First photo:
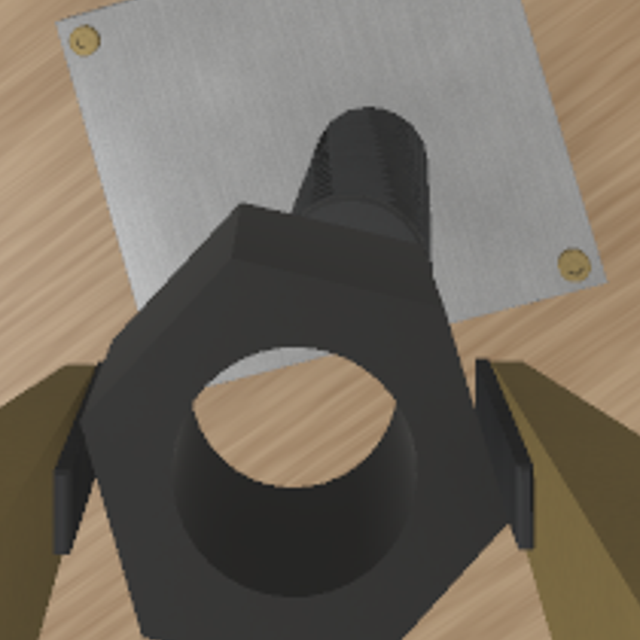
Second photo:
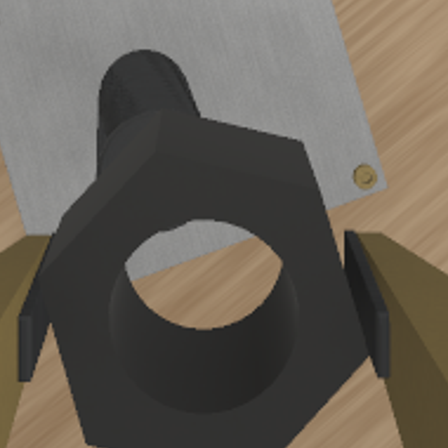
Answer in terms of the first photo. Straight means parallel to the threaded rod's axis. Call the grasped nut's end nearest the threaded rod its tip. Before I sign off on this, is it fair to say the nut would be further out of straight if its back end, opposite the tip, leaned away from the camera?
No

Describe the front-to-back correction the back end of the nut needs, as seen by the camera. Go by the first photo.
Leaning away from the camera

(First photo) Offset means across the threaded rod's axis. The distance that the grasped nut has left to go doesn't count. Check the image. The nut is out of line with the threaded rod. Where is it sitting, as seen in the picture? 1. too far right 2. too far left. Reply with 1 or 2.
2

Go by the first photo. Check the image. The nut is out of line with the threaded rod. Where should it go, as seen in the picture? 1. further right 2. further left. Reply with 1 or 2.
1

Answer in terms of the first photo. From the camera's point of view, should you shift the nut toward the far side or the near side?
The near side

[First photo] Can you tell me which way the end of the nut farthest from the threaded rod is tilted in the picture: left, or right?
Right

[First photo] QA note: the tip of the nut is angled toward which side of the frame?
Left

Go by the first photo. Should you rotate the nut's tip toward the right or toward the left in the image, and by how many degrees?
Toward the right, 6°
